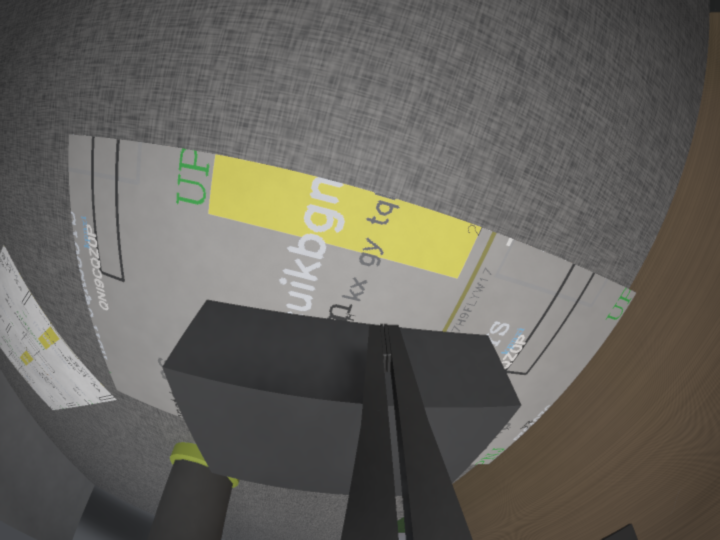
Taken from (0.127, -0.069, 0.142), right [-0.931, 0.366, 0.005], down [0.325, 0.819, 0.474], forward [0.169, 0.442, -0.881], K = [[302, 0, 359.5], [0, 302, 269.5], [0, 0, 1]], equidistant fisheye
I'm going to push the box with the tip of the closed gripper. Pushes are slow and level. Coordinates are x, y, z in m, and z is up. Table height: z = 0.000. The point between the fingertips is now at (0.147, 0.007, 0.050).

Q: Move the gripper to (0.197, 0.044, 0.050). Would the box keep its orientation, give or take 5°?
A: No.
